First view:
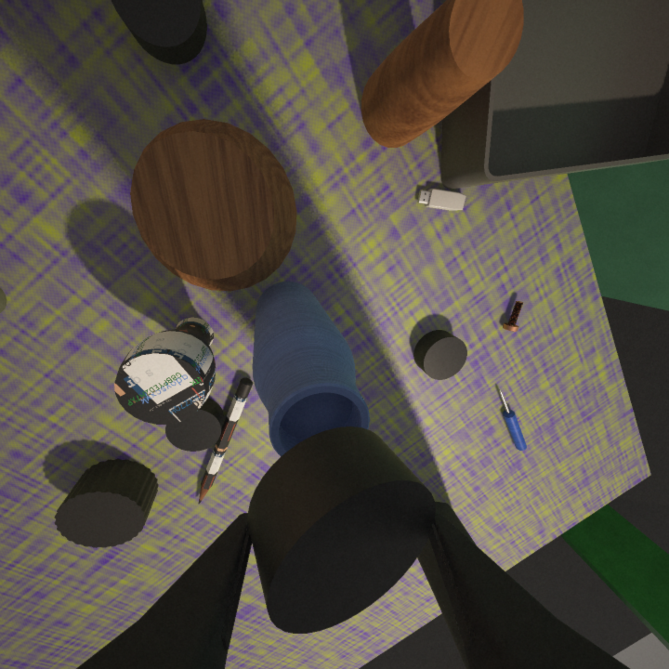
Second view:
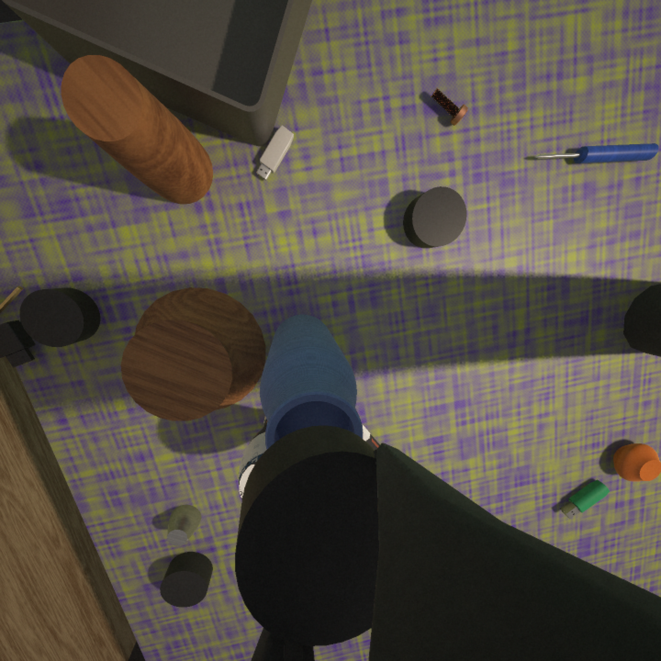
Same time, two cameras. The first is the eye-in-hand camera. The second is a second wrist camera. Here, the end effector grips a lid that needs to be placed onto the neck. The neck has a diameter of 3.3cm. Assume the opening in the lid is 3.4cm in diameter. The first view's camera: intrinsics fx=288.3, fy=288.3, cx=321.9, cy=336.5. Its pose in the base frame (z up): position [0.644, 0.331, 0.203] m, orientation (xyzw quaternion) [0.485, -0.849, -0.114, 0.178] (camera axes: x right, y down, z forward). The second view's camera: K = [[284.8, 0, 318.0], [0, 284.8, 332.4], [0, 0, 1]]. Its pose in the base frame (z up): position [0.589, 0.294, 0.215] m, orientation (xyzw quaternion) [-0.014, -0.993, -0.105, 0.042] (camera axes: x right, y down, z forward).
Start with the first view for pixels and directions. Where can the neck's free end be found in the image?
[321, 428]

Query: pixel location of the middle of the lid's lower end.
[325, 491]

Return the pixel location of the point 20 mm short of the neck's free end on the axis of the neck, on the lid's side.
[335, 480]

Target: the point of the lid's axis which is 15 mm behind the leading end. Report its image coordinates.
[356, 549]

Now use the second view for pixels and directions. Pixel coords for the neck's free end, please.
[315, 438]

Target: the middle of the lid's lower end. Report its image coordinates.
[318, 499]

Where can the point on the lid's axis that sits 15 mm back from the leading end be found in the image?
[331, 540]

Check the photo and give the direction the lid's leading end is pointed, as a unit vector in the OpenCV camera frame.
[-0.19, 0.01, 0.98]

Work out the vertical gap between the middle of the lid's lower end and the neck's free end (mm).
22 mm

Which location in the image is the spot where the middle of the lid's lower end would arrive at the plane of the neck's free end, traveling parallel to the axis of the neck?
[312, 447]

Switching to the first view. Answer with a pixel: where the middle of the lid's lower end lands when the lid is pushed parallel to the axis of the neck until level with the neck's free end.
[311, 432]

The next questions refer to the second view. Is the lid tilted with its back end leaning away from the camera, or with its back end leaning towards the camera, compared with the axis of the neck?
towards

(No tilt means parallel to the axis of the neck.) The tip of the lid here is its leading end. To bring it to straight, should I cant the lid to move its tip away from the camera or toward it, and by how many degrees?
Tip toward the camera, 12°

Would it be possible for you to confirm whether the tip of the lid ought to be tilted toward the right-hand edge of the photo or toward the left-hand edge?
It ought to be tilted toward the right-hand edge.

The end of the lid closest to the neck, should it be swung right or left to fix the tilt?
It should be swung right.

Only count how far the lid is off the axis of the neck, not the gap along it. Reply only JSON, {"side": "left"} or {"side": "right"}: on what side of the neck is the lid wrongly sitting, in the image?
{"side": "left"}

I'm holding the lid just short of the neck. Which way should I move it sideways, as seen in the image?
Right.

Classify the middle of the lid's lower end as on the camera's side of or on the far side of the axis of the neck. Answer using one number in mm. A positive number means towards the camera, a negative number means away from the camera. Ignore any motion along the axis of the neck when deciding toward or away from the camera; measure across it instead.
-3

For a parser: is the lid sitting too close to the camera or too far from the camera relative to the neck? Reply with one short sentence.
It is too far from the camera.

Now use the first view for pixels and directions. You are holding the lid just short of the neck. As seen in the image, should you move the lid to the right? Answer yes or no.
Yes

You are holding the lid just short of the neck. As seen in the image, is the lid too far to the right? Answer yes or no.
No

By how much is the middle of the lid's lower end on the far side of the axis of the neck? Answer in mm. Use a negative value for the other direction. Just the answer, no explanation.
0

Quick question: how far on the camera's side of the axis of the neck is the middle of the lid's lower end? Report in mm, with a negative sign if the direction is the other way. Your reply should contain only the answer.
0
